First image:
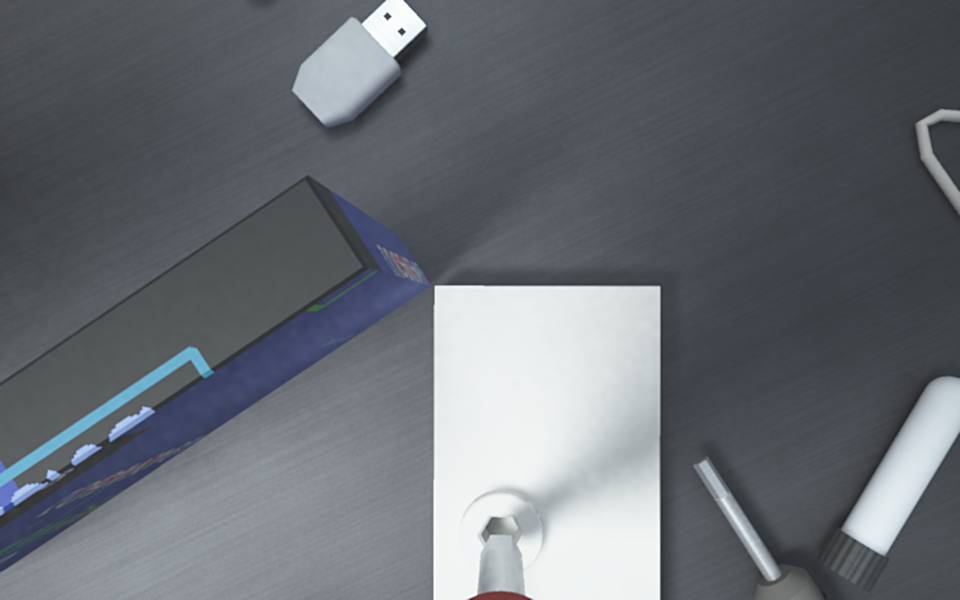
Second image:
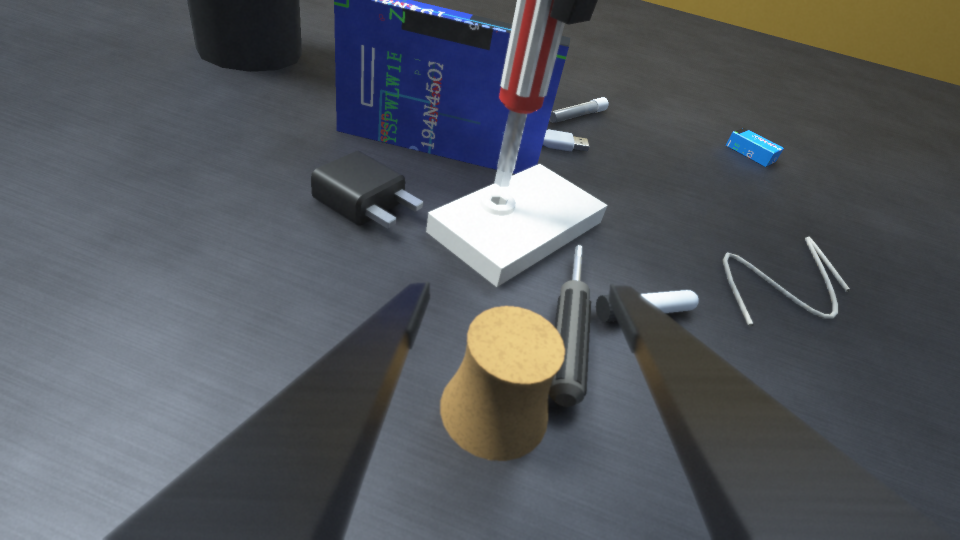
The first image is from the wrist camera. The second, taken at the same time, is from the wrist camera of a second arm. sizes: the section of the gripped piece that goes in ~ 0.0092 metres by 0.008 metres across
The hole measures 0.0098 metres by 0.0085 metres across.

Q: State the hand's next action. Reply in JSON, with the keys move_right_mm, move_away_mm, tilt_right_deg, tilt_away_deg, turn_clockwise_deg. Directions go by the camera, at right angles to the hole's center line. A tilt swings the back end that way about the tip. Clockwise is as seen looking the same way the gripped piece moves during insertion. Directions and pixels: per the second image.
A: {"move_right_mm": 0.1, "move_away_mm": 0.2, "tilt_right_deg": 0, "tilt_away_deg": 0, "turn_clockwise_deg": 0}
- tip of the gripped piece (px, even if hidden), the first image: [501, 552]
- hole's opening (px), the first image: [501, 535]
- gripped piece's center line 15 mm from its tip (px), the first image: [501, 578]
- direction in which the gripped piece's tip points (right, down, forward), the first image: [0.03, 0.00, 1.00]
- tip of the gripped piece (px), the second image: [502, 183]
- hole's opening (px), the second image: [498, 199]
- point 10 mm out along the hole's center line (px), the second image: [502, 184]
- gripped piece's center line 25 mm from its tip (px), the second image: [511, 142]
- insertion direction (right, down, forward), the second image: [-0.17, 0.74, 0.66]
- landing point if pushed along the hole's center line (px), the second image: [498, 199]
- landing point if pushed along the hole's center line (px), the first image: [501, 536]
